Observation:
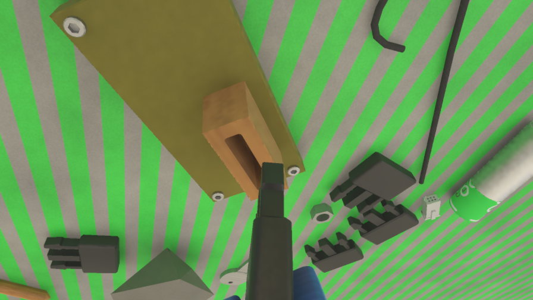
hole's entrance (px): x=250, y=164
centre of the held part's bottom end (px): x=268, y=193
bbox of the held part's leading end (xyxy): [255, 161, 283, 219]
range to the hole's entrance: 12.5 cm
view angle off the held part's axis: 54°
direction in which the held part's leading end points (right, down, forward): [0.03, -0.72, 0.70]
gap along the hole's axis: 24.4 mm
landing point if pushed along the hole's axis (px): x=260, y=141
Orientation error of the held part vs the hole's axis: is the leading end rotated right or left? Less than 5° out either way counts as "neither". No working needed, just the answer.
right
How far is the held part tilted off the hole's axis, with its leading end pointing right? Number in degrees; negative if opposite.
9
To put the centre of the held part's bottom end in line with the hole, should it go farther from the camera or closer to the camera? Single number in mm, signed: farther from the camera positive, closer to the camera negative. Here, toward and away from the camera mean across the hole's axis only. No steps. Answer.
11.9
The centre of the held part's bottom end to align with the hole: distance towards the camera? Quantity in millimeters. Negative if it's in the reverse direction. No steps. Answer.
-11.9
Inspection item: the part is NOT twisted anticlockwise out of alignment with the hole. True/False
True
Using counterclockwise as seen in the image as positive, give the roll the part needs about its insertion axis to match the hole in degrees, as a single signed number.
26
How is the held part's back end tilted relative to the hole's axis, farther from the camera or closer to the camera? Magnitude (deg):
1° farther
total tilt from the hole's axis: 9°
